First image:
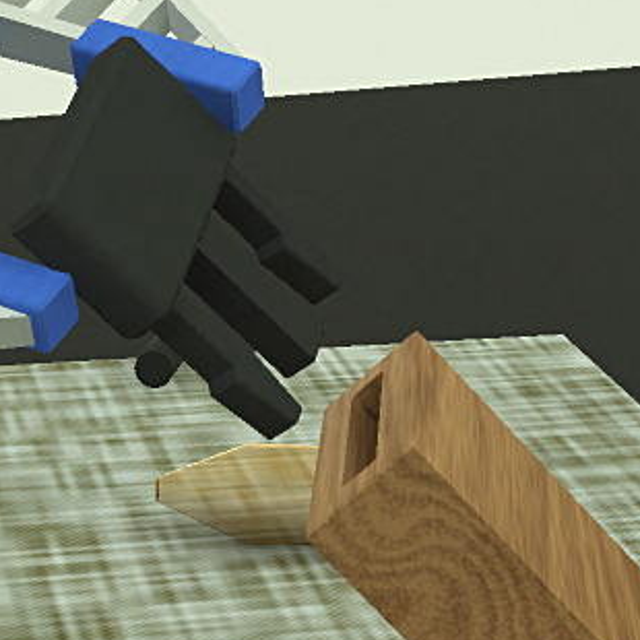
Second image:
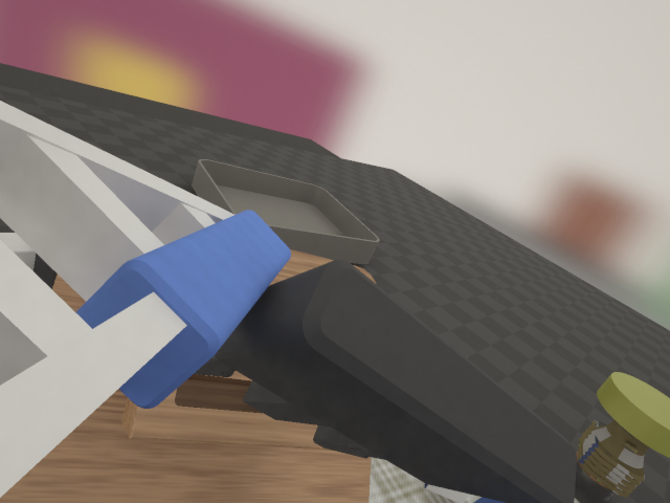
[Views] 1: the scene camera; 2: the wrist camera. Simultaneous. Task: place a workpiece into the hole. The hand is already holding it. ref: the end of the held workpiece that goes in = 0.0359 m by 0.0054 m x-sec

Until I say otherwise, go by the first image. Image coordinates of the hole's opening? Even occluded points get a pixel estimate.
(363, 426)
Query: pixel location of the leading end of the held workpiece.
(307, 354)
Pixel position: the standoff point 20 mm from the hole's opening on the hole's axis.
(257, 316)
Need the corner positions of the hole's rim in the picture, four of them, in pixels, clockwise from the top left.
(351, 397), (383, 369), (376, 459), (341, 488)
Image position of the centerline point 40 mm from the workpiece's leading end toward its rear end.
(88, 145)
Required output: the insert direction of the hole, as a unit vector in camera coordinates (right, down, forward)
[0.67, 0.70, 0.24]
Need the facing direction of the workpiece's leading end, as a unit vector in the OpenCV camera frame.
[0.67, 0.63, 0.40]
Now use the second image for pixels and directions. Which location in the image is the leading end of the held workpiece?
(264, 395)
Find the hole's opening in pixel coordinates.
(270, 398)
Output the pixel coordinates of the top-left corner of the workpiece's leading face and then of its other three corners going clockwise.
(194, 334), (336, 421), (326, 449), (176, 364)
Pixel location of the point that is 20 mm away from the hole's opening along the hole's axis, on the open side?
(310, 398)
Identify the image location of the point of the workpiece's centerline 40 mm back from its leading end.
(446, 401)
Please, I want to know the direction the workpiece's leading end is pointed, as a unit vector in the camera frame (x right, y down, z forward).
[-0.59, 0.25, 0.77]
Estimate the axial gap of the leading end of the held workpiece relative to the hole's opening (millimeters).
11.0 mm
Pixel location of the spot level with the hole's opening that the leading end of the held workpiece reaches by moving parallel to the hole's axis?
(247, 395)
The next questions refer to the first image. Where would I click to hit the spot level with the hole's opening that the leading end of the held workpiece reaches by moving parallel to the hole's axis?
(364, 414)
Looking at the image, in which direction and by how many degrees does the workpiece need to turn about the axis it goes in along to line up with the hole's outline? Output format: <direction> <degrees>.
counterclockwise 20
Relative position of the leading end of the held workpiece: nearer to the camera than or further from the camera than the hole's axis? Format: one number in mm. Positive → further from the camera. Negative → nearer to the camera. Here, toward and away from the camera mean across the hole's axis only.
4.7
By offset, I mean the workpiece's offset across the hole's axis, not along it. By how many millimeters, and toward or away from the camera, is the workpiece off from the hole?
4.7 mm away from the camera.
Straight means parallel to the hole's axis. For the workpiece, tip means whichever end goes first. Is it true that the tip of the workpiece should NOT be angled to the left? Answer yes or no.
no
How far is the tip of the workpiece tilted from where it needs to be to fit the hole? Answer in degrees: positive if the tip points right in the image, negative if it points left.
+2°
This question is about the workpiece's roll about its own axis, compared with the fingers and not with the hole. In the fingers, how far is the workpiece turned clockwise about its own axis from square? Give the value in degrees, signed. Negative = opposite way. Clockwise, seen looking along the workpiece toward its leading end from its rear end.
-16
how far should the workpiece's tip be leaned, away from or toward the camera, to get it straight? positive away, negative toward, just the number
-9°
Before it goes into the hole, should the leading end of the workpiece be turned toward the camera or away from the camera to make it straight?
toward
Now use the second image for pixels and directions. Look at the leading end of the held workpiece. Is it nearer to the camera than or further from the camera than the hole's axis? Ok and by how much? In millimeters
Nearer, 4.8 mm
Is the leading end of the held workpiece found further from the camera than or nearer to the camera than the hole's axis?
Nearer
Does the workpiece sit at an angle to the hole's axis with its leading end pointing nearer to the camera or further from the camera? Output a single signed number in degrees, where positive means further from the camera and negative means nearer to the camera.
-10
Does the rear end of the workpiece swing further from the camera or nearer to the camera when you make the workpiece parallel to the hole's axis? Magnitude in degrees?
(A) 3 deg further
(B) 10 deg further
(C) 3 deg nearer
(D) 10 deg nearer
D
